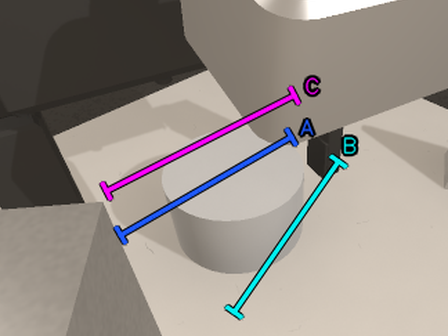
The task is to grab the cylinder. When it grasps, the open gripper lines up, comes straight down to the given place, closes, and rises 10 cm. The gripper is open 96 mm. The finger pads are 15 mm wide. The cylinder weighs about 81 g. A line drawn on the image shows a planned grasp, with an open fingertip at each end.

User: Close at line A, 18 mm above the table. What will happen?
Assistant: It's held firmly, and lifts cleanly.
